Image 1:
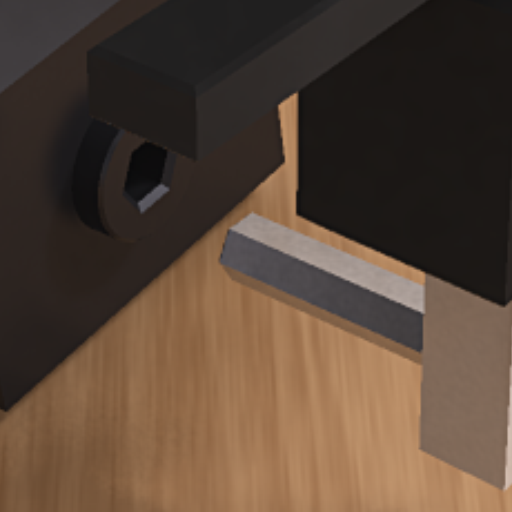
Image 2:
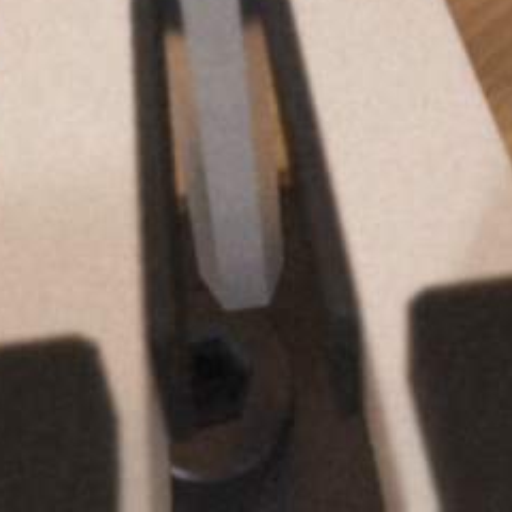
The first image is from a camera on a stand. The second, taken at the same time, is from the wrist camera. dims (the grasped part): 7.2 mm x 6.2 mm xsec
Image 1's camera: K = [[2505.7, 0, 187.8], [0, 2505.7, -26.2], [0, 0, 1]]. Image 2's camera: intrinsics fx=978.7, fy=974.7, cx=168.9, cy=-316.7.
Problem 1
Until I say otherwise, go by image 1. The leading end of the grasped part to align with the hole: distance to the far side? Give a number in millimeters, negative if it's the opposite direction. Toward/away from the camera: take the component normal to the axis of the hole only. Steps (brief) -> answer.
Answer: Image 1: tip at [238, 244], hole at [150, 171]
Image 2: tip at [242, 272], hole at [206, 375]
Let g be the gap along the axis, d the offset away from image 1's camera, and s the offset downward in image 1
s ≈ 3.5 mm
In image 1 it looks 11.0 mm out along the axis: 0.83 g + 0.56 d = 11.0
In image 2 it looks 4.6 mm across the axis (right is positive): -0.68 d + 0.73 s = 4.6
Solving: g = 15.3 mm, d = -3.0 mm
Final answer: +3.0
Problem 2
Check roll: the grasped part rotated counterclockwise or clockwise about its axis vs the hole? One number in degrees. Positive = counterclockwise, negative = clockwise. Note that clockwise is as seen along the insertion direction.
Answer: -7
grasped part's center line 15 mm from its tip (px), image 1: [358, 297]
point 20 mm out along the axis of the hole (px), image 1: [301, 234]
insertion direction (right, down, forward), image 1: [-0.77, -0.27, 0.58]
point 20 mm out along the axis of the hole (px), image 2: [184, 256]
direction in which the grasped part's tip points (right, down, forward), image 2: [0.10, 0.86, 0.50]
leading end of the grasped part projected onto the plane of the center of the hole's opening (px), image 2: [253, 361]
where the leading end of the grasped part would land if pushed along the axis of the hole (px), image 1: [123, 195]
